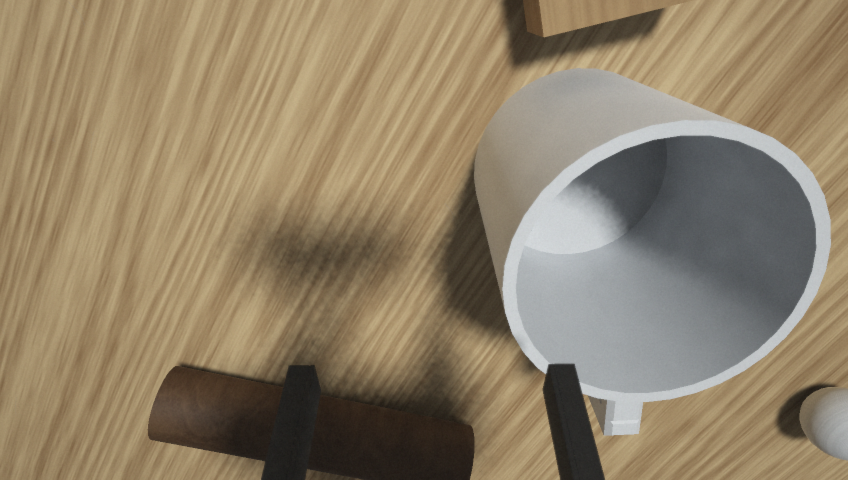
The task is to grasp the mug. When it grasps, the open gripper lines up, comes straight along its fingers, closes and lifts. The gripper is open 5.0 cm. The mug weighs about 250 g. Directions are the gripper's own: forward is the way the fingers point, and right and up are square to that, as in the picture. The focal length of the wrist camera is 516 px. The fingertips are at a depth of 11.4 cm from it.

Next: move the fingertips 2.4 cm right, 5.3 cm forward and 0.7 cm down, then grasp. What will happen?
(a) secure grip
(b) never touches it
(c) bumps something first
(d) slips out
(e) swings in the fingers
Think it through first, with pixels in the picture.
Open fingertips: (427, 244) and (590, 243)
Their height above the table: 7.1 cm
Way in: clear.
The fingers overlap it by 2.6 cm from their tips.
Width at the pads: 0.4 cm
Once gripped, the pads press on it head-on.
Weight: about 250 g
Center of mass: (598, 219)
The pads can hold that.
Answer: a

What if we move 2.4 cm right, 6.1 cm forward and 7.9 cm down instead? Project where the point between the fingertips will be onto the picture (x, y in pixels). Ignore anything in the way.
(490, 364)

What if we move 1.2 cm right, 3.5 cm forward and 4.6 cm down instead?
(467, 370)

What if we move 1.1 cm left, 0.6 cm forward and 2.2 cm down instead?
(389, 409)

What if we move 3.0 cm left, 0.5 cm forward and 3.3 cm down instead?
(319, 435)

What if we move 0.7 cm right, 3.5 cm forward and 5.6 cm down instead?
(451, 388)

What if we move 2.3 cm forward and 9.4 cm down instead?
(432, 473)
